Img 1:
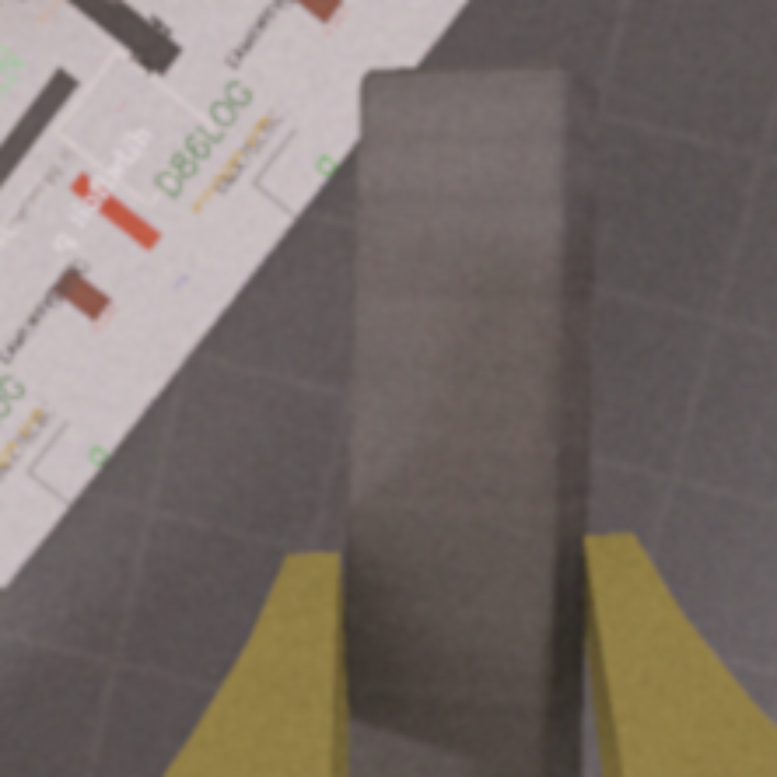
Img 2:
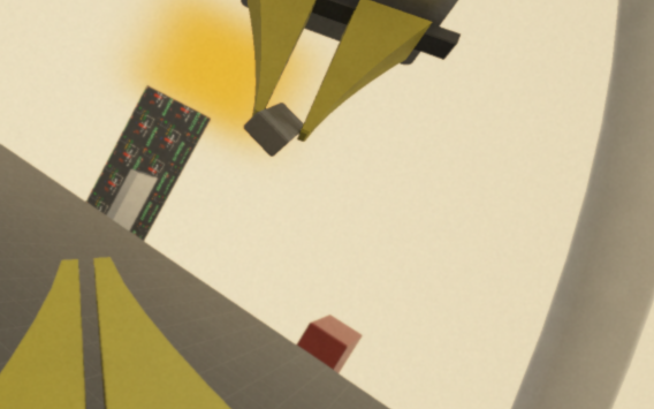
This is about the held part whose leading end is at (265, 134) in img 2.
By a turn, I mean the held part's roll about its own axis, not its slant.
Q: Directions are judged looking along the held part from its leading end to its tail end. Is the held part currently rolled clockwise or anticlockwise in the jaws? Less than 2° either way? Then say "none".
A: Clockwise
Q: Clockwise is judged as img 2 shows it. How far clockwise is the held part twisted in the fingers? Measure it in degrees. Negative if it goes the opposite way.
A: 23
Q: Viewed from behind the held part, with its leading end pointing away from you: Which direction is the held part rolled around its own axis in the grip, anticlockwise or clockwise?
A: Anticlockwise
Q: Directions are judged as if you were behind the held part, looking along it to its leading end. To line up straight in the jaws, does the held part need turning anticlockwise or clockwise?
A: Clockwise
